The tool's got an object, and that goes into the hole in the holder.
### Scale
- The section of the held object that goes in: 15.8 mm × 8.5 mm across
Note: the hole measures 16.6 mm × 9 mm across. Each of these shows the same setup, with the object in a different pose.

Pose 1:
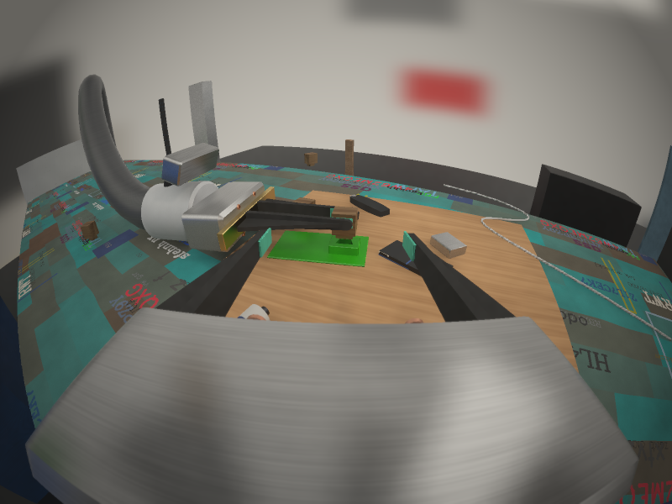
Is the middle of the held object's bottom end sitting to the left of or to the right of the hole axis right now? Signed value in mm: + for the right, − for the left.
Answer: 0

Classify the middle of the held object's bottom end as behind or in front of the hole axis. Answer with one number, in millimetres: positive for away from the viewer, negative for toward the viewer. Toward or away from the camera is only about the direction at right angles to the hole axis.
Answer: 0

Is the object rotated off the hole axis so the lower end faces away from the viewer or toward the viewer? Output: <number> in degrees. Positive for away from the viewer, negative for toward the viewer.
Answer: 0
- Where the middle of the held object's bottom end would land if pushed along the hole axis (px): [344, 241]
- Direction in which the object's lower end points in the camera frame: [0.01, 0.85, 0.53]

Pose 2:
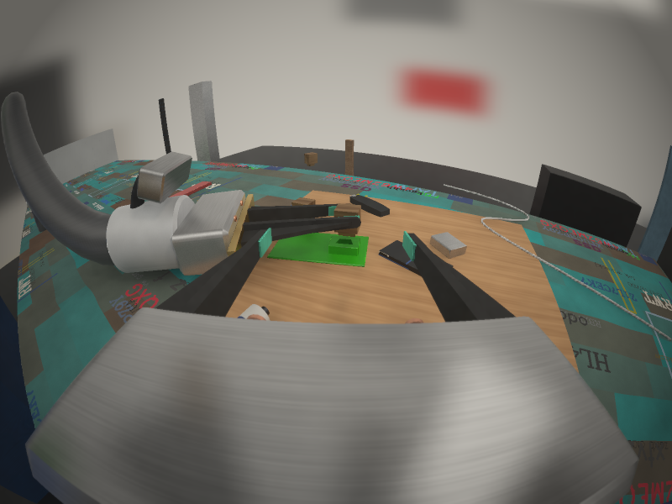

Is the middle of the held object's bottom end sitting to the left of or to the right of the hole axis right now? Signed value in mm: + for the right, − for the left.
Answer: +3

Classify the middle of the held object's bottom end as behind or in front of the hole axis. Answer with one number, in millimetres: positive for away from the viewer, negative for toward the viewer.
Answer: 0

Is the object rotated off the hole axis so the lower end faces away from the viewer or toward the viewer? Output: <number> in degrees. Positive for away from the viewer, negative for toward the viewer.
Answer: 0
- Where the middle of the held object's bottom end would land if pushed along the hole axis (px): [347, 241]
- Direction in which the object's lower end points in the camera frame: [0.01, 0.85, 0.53]

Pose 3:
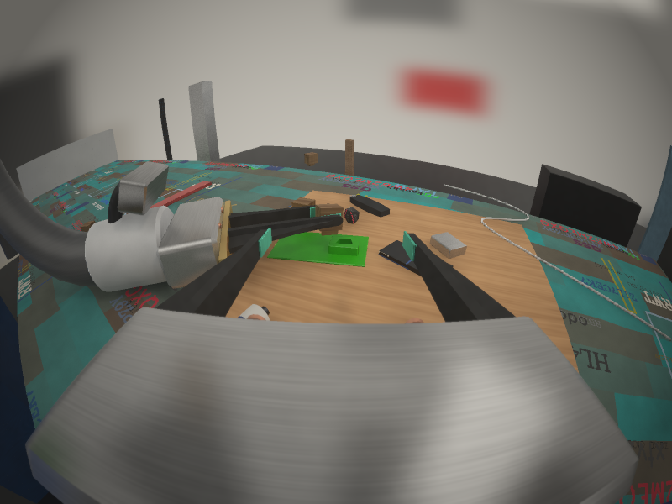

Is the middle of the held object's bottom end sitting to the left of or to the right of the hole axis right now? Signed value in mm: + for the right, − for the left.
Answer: -15

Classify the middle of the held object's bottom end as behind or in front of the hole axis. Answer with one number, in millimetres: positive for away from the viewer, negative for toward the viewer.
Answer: +1

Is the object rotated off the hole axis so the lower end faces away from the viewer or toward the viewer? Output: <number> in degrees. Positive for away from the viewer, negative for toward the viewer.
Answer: -11
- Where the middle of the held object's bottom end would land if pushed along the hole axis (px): [328, 240]
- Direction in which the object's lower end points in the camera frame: [-0.04, 0.93, 0.36]

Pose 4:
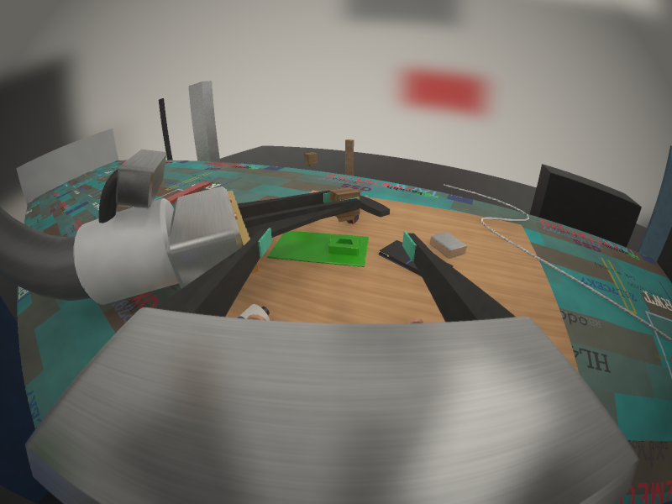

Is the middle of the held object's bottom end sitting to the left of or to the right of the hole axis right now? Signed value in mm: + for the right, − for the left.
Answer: 0

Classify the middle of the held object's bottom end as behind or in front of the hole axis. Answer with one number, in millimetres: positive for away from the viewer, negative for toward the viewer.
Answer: 0

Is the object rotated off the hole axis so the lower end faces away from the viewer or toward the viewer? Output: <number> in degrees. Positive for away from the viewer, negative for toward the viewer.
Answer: -4
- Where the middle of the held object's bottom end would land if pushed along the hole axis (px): [344, 241]
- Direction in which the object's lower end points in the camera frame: [0.01, 0.89, 0.46]

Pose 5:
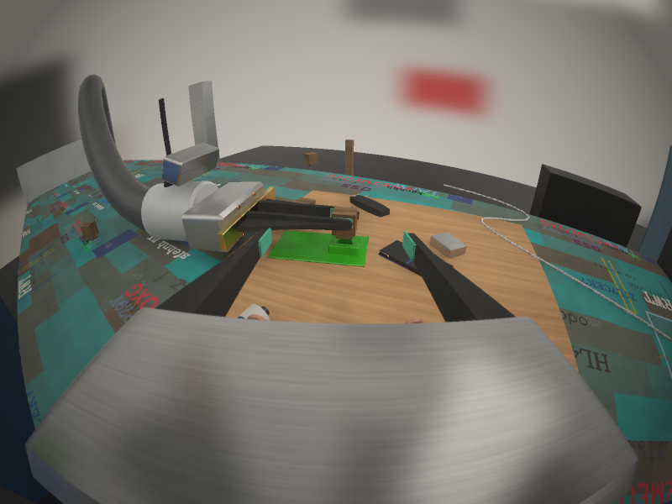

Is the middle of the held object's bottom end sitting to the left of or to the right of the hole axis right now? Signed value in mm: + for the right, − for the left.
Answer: 0

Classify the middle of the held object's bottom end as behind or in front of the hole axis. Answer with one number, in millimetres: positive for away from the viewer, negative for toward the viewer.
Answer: 0

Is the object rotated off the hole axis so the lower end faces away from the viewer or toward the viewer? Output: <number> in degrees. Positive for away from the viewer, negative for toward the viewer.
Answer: 0
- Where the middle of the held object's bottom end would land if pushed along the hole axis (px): [344, 241]
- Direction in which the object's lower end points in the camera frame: [0.01, 0.85, 0.53]

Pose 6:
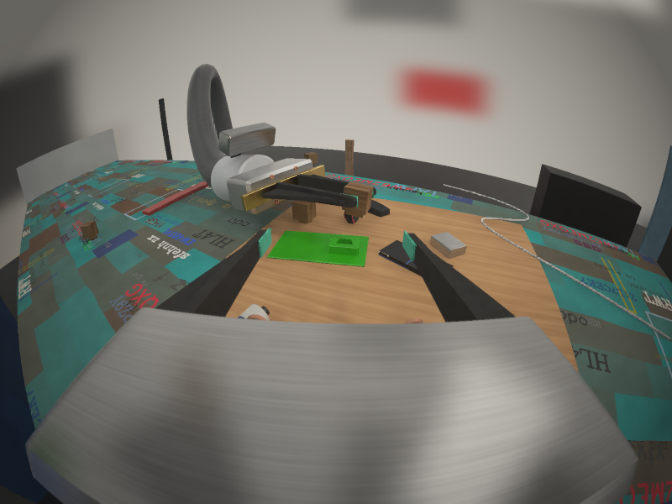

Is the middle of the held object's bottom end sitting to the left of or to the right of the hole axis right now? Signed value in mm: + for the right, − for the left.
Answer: +9

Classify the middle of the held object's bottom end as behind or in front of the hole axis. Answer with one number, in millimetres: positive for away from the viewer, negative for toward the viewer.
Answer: -1

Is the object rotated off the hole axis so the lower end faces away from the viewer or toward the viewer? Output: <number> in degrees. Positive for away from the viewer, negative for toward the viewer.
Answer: +1
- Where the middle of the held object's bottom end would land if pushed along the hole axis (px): [354, 242]
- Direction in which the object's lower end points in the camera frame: [-0.08, 0.83, 0.55]

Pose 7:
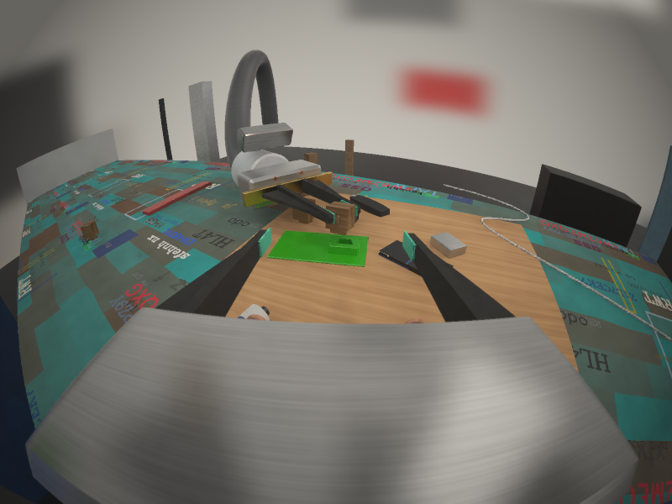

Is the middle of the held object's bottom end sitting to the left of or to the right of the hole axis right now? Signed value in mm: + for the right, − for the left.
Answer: -4

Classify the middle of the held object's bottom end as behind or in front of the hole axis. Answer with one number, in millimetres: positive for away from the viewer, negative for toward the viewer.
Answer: -1

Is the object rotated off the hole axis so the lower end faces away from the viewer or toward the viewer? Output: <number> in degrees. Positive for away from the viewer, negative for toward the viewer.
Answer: -6
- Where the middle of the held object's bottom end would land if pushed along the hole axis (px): [339, 242]
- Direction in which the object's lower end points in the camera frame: [-0.03, 0.90, 0.43]

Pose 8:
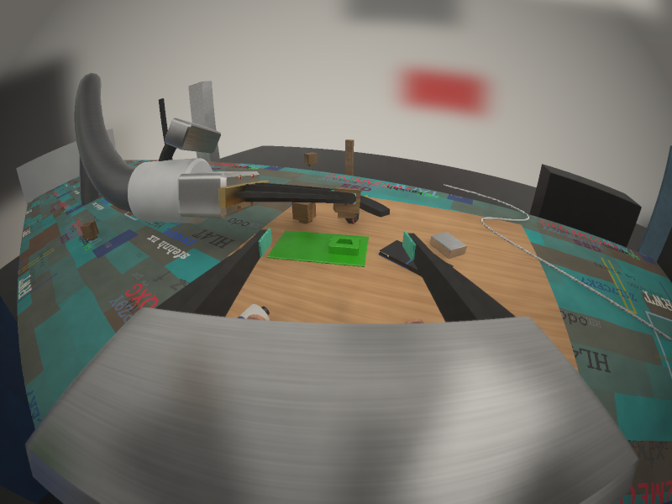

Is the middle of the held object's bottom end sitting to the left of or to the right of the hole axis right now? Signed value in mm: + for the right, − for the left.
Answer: 0

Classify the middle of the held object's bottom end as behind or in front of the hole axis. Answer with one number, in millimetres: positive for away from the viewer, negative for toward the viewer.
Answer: +4

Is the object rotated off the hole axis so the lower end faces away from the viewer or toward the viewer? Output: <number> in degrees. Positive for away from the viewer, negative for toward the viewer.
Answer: -15
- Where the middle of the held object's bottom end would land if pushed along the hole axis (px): [345, 239]
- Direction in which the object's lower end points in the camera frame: [-0.07, 0.95, 0.29]
